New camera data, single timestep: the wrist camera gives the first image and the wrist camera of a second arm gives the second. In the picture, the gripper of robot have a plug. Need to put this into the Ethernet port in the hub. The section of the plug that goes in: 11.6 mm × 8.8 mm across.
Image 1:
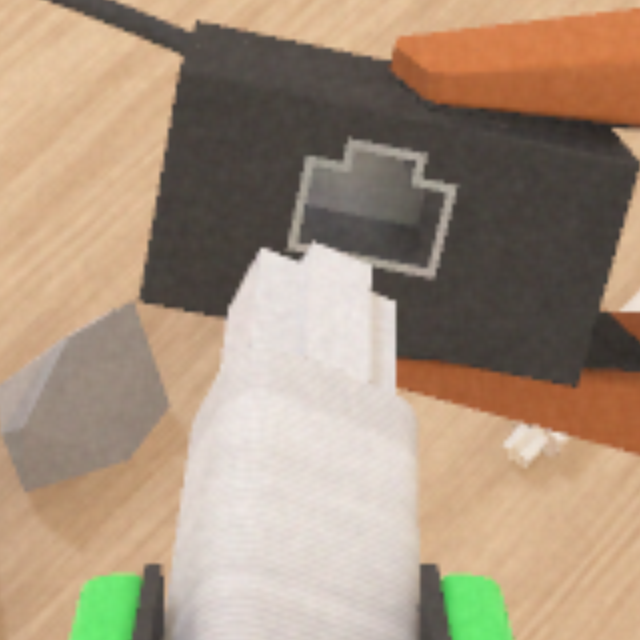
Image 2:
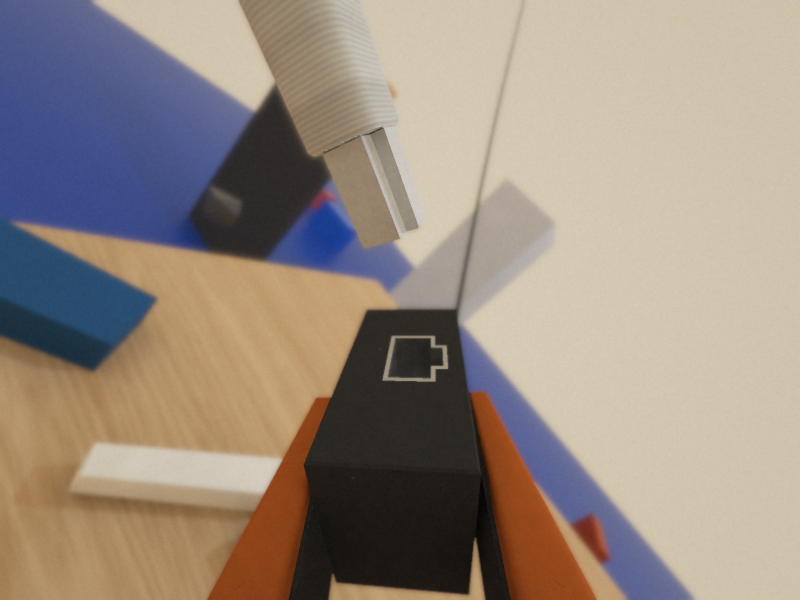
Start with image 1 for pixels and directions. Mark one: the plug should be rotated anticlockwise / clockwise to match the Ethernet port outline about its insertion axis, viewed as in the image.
anticlockwise
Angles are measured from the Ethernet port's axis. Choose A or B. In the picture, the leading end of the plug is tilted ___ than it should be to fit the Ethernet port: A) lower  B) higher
B
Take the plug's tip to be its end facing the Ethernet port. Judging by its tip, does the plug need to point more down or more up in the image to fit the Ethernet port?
down
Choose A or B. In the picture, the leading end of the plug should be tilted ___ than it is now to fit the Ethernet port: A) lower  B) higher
A
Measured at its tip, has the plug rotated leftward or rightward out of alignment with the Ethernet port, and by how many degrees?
Rightward, 2.7°
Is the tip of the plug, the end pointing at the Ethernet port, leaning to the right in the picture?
Yes
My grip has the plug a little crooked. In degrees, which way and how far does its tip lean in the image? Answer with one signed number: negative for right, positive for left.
-2.7°
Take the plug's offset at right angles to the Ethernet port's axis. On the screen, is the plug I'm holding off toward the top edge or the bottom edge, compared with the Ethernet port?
bottom
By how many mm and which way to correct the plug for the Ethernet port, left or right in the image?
6 mm right
